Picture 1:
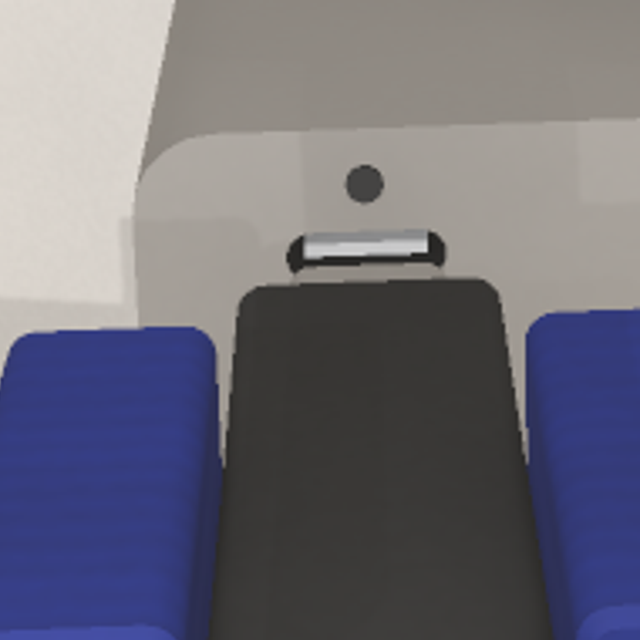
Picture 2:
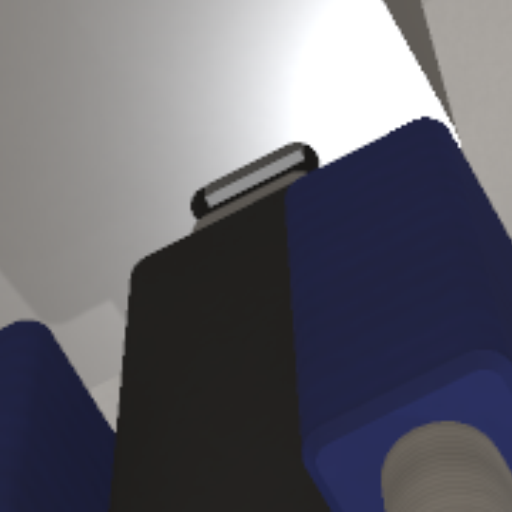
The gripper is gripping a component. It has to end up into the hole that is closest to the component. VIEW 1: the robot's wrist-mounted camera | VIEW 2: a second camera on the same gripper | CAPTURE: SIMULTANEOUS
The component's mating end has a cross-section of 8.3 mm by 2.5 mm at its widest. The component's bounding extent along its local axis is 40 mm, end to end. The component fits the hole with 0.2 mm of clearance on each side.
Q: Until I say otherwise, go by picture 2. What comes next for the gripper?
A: It's lined up and straight, so push it straight in.

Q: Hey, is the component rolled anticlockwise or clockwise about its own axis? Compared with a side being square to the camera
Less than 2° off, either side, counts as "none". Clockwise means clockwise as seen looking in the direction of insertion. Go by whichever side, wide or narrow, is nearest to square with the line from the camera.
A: Anticlockwise
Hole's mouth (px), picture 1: (366, 255)
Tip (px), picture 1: (368, 284)
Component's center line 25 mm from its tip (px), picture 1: (378, 580)
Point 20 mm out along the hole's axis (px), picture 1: (373, 466)
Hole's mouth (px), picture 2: (254, 184)
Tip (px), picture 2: (255, 210)
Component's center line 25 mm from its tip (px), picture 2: (264, 473)
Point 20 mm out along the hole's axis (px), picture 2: (261, 371)
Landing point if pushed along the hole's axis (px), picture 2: (254, 184)
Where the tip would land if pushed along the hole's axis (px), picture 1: (367, 255)

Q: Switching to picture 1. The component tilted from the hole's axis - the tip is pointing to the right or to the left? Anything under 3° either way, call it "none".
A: none
